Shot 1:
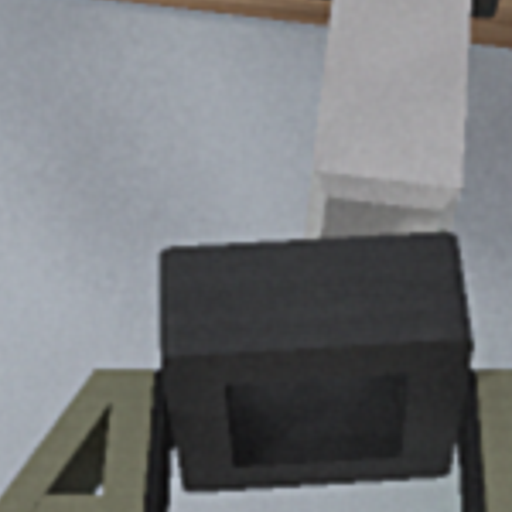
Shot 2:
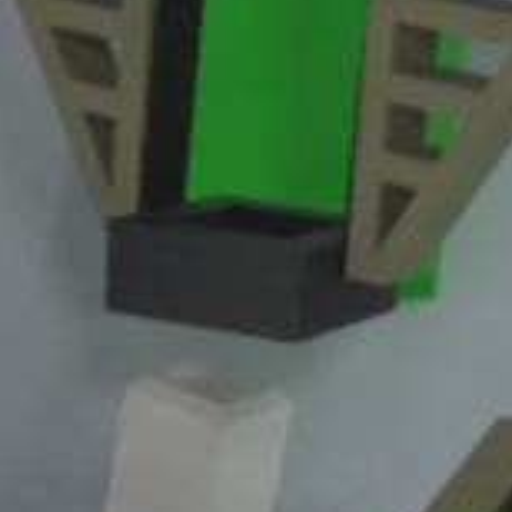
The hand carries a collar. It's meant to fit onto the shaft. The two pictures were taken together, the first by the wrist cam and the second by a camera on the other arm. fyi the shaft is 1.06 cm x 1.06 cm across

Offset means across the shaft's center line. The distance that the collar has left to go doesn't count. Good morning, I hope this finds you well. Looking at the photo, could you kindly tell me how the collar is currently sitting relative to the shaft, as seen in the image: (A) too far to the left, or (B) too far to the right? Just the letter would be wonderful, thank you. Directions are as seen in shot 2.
B
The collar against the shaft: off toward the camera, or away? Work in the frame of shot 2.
toward the camera
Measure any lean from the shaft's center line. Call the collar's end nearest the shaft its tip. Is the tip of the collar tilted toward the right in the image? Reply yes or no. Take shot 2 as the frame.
yes
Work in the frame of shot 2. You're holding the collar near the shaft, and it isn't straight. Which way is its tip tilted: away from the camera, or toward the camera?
toward
